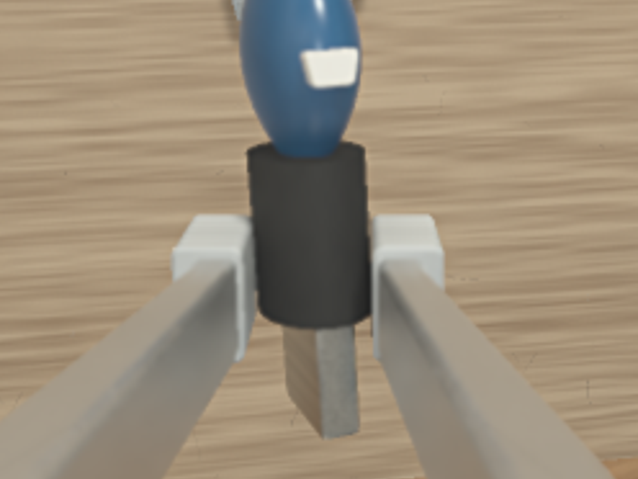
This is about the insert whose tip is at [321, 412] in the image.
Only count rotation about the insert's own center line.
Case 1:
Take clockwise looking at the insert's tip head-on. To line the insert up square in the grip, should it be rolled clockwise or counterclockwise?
Counterclockwise

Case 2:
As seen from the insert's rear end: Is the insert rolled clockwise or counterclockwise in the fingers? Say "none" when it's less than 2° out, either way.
Counterclockwise

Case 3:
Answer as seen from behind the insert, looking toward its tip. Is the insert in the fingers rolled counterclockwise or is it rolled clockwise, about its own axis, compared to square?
Counterclockwise
